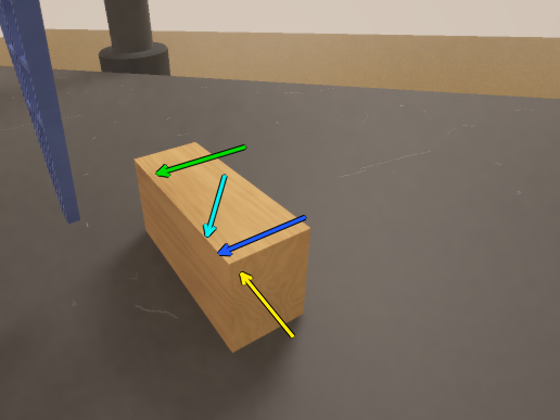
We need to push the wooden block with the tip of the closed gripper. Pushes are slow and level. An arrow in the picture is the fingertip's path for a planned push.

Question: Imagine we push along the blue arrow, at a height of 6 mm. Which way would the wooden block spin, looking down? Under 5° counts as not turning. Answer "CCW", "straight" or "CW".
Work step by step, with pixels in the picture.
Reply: The push goes from [304, 217] to [220, 253].
In the picture, it goes mostly left.
The center of mass is at [210, 229]. Projected to the push's height, it's at [212, 256].
The push's line passes through the center of mass.
Pushing left, through the center of mass, slides it with almost no turn.
Answer: straight
